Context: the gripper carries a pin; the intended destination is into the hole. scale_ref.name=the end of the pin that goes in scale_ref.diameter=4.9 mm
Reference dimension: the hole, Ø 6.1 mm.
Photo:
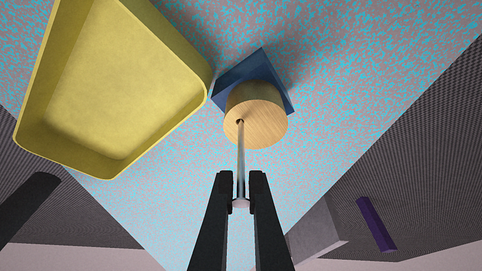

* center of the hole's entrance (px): (240, 122)
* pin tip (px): (241, 119)
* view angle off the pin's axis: 38°
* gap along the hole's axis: 0.2 mm
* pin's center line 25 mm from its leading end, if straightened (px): (240, 141)
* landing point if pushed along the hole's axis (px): (241, 119)
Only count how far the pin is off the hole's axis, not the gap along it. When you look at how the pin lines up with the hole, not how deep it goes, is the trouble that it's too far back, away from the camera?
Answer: No
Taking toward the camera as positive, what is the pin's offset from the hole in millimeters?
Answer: 2.8 mm
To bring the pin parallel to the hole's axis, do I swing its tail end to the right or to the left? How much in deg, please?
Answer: 1° left
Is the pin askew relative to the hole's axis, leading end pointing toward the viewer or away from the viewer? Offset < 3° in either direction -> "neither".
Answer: neither
